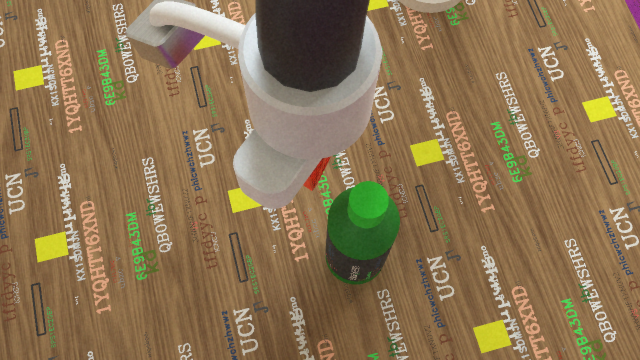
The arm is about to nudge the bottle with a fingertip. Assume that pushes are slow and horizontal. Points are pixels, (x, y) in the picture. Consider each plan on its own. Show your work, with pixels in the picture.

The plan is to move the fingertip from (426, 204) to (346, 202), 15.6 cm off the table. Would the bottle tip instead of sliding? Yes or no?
Center of mass: (360, 235)
The push is 15.6 cm up, and the edge of the base is 2.8 cm past the center of mass.
Tipping takes table friction over about 0.2, and most tables have more.
Answer: Yes

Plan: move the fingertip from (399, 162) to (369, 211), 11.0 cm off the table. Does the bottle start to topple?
Center of mass: (360, 235)
The push is 11.0 cm up, and the edge of the base is 2.8 cm past the center of mass.
Tipping takes table friction over about 0.3, and most tables have more.
Answer: Yes
